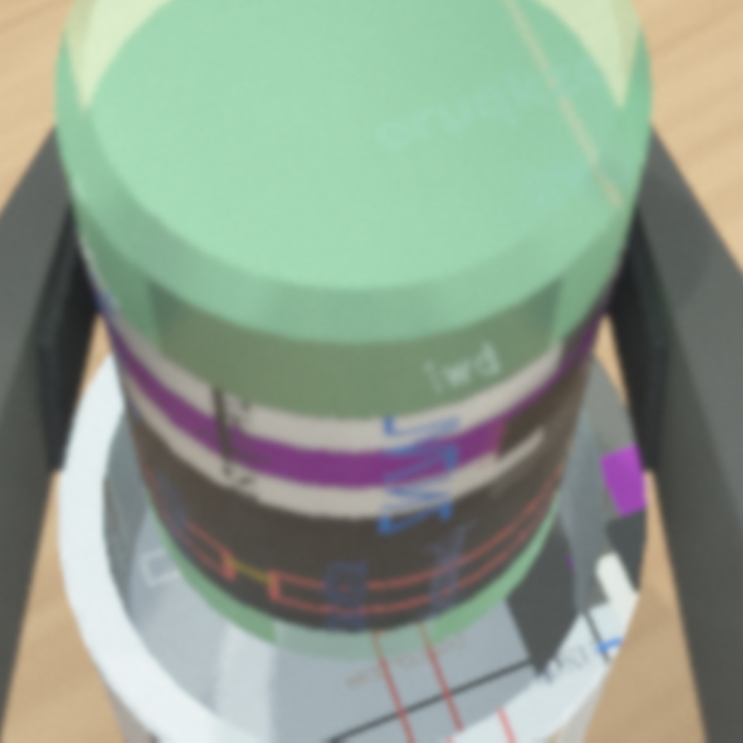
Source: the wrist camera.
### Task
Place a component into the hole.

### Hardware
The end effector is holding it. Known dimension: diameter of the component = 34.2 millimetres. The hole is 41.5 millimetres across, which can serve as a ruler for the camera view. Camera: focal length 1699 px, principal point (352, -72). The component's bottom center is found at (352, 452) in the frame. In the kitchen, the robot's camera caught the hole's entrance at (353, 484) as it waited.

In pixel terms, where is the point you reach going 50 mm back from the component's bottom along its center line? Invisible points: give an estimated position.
(353, 122)
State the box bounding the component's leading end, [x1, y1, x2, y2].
[170, 287, 534, 641]
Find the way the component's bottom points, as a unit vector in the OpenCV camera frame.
[0.00, 0.63, 0.77]
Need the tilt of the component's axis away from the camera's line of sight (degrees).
22 degrees
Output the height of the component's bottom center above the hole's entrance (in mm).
1 mm
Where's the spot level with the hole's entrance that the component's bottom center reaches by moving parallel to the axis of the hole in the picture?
(352, 457)
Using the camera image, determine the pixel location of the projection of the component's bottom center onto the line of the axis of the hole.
(353, 479)
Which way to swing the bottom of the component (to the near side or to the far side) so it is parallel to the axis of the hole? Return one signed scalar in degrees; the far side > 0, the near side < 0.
0
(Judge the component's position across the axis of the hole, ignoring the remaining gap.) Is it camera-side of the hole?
No.
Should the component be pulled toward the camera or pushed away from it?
pulled
